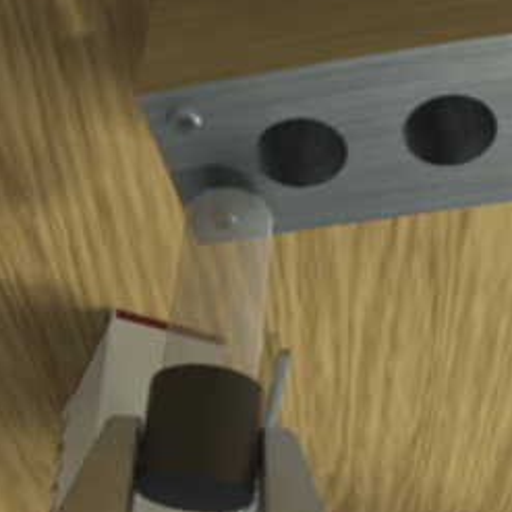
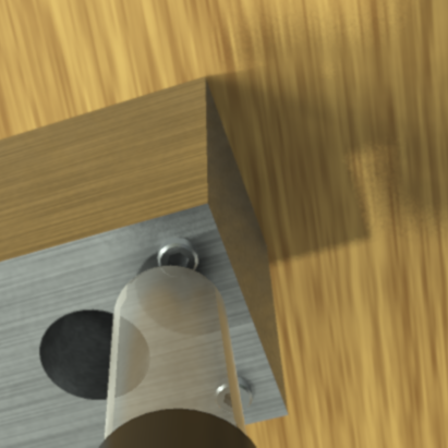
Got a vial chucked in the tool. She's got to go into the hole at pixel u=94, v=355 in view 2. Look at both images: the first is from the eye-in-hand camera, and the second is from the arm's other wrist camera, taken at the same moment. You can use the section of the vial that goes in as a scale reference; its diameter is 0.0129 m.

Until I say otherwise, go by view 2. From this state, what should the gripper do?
Tilt the vial's rear end 2 deg to the left and 9 deg further from the camera, pivoting on its leading end. Move the vial 8.5 mm to the left and 10.4 mm further from the camera. Then slide it straight in.
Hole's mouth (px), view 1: [300, 153]
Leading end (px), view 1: [229, 211]
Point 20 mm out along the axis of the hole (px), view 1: [302, 255]
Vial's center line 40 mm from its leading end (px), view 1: [198, 460]
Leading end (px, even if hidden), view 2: [169, 313]
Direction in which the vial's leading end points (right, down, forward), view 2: [0.02, -0.22, 0.97]
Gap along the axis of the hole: 3.8 mm
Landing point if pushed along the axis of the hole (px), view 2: [170, 293]
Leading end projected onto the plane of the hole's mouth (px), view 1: [230, 193]

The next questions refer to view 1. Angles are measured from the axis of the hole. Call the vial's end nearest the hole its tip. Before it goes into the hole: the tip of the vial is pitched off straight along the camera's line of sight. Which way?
Toward the lens

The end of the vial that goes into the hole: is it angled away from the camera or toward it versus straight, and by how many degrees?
Toward the camera, 8°
